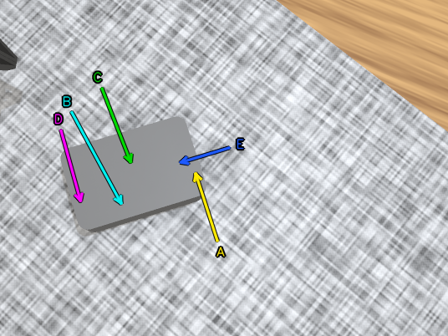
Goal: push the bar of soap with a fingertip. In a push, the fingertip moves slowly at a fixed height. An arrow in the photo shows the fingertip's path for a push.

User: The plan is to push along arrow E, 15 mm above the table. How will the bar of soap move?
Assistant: It slides along with almost no turn.

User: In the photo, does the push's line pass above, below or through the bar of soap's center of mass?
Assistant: Through it

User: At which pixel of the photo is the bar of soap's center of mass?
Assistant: (134, 175)

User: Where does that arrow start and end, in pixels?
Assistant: From (229, 147) to (180, 162)
